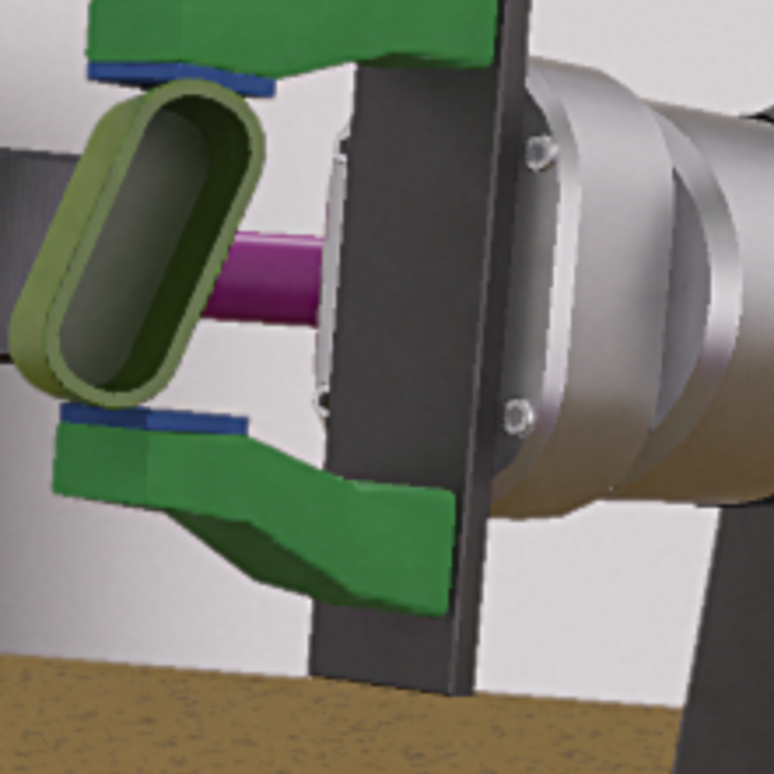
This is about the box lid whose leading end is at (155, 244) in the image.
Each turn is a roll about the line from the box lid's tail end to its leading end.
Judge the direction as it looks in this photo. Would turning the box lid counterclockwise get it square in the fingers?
Yes
